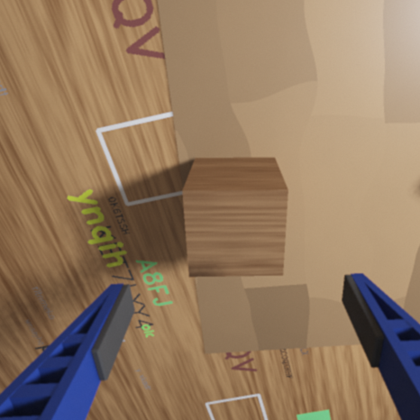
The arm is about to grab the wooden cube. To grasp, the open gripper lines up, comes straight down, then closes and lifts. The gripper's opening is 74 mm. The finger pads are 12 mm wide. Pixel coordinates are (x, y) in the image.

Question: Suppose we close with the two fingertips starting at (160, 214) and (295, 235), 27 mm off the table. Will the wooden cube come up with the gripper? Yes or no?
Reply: Yes
